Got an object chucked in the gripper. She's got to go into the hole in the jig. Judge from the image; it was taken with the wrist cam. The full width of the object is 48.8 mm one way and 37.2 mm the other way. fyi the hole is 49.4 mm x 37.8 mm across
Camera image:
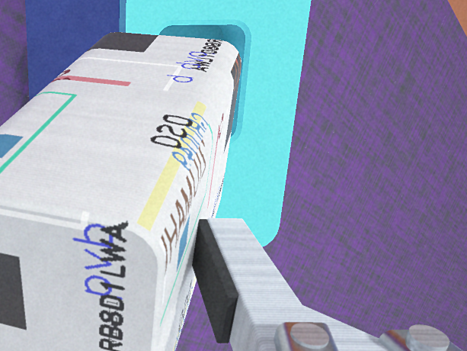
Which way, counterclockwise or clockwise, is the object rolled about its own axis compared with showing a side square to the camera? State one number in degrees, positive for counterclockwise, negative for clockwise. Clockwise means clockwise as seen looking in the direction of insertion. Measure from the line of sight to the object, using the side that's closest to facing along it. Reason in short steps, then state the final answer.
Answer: Across its tip, its midline runs from (98,119) to (227,136)
Square to the camera, that would run from (104,95) to (217,160)
So it's rolled about 24° counterclockwise
=> 24
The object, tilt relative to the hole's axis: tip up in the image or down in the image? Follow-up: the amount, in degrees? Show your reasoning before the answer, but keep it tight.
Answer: Tip at (161,127)
50 mm back along its center line: (104,225)
If it were straight, that would be at (196,177)
The difference has a component of 55.6 px down in the image
At about 4.9 px/mm, that's 55.6 / 4.9 = 11.3 mm
Its back end leans asin(11.3 / 50) = 13° that way, so its tip points up in the image
=> up, 13°
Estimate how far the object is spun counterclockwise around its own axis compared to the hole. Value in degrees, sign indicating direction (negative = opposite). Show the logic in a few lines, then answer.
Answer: Across its tip, its midline runs from (98,119) to (227,136)
Matched to the hole, that would run from (99,121) to (227,134)
So it's rolled about 2° clockwise
=> -2
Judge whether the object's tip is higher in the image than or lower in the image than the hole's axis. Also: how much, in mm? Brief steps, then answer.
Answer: Tip at (161,127), hole at (198,85)
Gap along the axis ≈ 99.3 mm
Pushed straight in, it lands at (131,86)
Its miss has a component of 0.5 px down in the image
Scale that way ≈ 2.36 px/mm
Offset = 0.5 / 2.36 = 0.2 mm
=> lower, 0.2 mm
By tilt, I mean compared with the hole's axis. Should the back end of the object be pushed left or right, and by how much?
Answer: Right, 20°
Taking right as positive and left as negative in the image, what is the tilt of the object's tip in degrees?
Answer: 20°
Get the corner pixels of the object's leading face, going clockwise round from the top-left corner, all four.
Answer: (99,32), (241,44), (215,212), (98,192)
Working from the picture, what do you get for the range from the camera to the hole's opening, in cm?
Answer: 25.6 cm
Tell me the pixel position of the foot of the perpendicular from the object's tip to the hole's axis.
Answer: (270,127)
